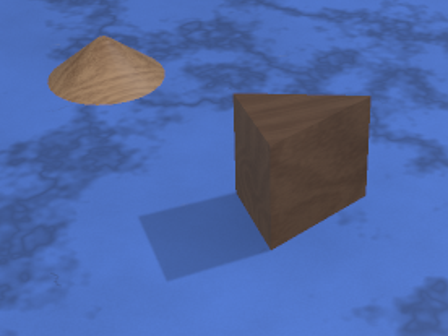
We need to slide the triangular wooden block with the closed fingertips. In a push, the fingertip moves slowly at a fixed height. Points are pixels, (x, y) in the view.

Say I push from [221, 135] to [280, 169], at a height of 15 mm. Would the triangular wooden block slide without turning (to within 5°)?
No
